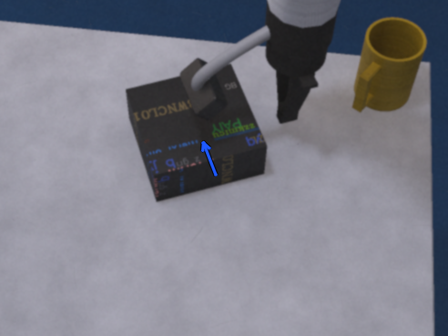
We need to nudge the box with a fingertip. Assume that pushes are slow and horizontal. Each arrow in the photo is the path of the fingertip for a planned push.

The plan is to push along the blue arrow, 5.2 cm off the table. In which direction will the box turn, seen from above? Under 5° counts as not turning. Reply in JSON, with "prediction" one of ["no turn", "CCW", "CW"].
{"prediction": "no turn"}
